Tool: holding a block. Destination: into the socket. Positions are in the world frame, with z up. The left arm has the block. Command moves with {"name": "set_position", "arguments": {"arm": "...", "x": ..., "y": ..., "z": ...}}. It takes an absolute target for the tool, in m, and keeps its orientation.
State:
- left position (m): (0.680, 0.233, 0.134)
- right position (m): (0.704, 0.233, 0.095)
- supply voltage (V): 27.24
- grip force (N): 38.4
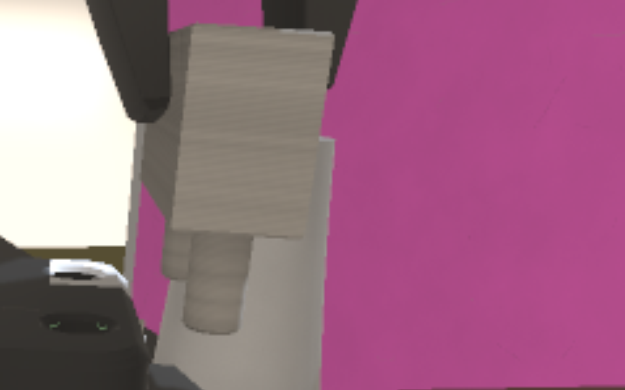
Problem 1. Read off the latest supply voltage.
27.24 V

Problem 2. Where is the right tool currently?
(0.704, 0.233, 0.095)
